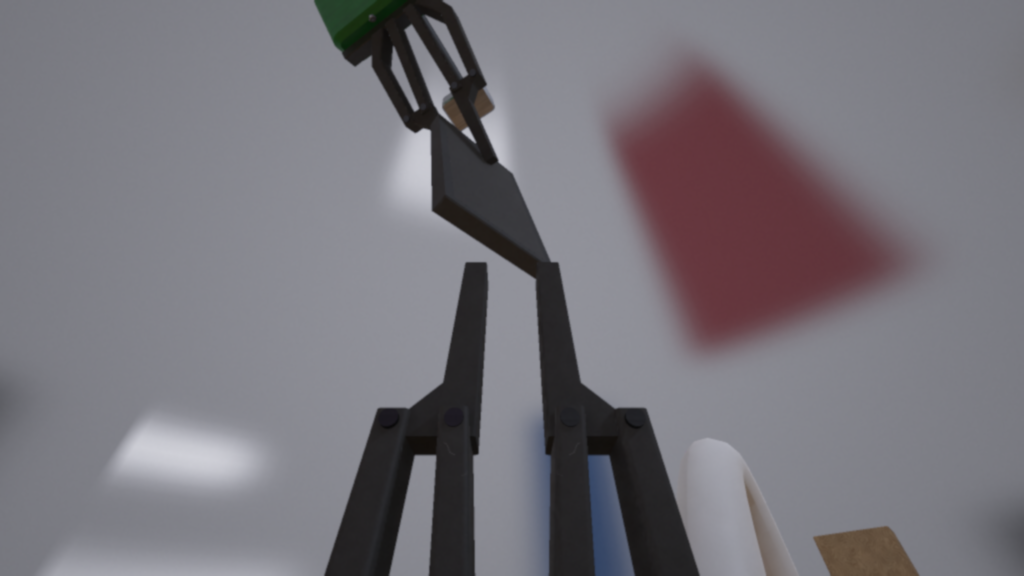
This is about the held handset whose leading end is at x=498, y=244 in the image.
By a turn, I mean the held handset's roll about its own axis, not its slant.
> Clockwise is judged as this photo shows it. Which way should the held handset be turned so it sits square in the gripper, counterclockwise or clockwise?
Clockwise
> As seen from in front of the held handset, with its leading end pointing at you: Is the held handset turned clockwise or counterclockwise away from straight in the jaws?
Counterclockwise
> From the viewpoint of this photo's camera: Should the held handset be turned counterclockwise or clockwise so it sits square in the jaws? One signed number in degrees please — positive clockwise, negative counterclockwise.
+17.7
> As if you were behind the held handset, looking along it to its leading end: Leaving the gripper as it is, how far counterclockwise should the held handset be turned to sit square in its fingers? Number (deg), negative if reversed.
+17.7
